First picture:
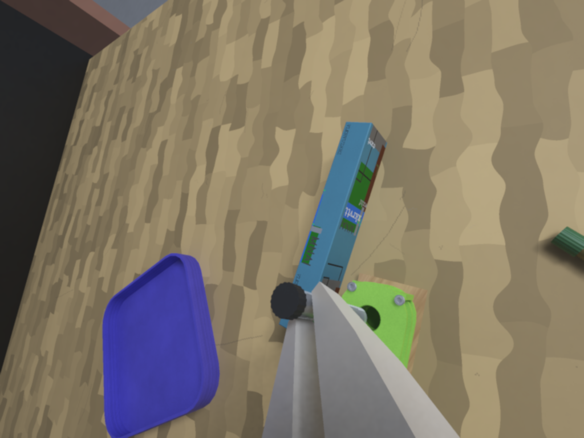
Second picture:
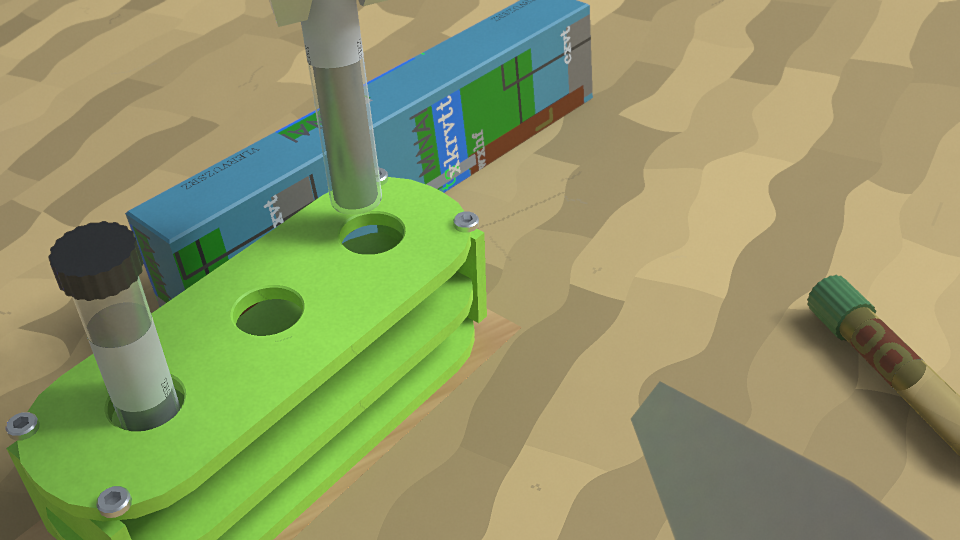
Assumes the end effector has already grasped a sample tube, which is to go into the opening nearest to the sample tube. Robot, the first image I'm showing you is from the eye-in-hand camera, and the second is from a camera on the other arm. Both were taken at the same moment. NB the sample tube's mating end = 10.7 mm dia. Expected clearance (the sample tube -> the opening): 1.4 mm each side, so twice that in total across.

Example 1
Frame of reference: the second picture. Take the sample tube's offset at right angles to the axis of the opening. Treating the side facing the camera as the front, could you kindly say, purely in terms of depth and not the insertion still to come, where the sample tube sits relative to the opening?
Behind it
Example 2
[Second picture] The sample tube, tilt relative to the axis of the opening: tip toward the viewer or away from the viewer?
toward
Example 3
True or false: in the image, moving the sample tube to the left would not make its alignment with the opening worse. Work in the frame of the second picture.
False
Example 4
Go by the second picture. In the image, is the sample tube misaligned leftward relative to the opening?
Yes
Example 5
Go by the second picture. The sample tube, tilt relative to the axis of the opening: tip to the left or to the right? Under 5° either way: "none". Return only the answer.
none
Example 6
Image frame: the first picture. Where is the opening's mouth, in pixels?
[367, 318]
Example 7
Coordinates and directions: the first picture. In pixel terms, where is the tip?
[358, 317]
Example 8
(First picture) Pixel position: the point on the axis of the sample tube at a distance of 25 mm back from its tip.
[335, 312]
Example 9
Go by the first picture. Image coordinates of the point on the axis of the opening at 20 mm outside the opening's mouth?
[355, 320]
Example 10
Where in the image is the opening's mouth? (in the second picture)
[371, 232]
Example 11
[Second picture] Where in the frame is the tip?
[357, 203]
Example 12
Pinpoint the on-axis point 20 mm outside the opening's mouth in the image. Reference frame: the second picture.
[362, 154]
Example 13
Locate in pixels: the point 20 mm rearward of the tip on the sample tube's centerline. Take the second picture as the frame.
[343, 114]
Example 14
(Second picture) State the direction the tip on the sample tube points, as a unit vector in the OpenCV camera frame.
[0.07, 0.85, 0.53]
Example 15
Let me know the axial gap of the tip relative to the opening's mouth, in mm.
6.5
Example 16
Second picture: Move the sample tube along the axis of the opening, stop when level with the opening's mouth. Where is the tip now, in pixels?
[360, 227]
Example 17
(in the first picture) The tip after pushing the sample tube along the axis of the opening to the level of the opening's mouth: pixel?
[361, 317]
